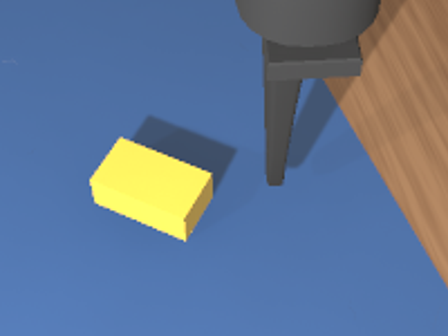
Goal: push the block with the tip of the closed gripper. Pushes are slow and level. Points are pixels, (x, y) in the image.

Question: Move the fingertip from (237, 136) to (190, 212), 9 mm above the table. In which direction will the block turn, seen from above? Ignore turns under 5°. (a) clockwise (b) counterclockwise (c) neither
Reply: a

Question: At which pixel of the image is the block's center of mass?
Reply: (152, 188)

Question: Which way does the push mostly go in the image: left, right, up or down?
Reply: down
